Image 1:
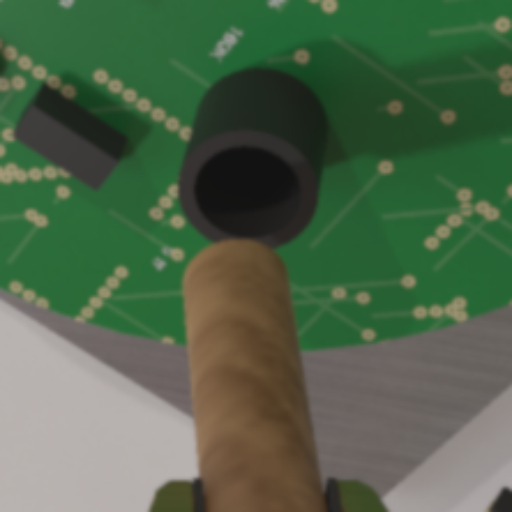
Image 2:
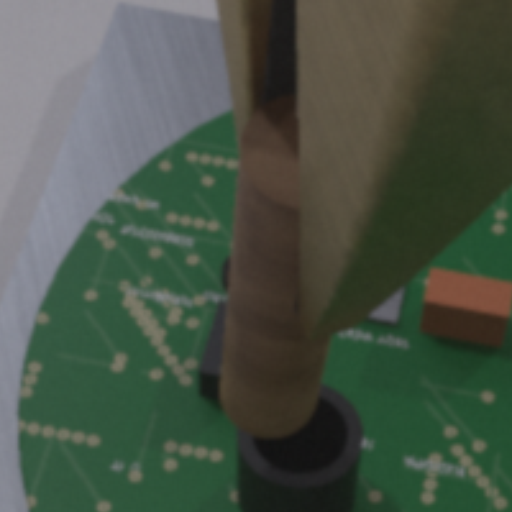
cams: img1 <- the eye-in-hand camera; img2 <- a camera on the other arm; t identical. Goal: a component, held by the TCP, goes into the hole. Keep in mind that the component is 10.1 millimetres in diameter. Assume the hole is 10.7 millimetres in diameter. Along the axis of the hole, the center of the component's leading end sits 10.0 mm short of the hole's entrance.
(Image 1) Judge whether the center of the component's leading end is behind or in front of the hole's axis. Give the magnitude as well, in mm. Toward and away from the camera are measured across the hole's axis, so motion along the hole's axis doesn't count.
3.9 mm behind

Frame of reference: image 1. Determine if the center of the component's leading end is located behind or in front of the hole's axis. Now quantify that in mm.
3.9 mm behind

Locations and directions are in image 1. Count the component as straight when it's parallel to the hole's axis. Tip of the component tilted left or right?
Left
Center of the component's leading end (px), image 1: (235, 282)
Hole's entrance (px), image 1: (247, 192)
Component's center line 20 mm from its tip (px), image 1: (252, 419)
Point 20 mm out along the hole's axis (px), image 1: (223, 309)
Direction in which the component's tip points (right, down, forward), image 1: [0.00, -0.65, 0.76]
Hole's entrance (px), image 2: (300, 432)
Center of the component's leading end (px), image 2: (268, 393)
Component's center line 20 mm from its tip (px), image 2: (282, 306)
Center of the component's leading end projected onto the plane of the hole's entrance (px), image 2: (267, 443)
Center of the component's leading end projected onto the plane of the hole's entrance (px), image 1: (247, 226)

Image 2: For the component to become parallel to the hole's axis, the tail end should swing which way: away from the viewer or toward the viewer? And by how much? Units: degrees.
10° away
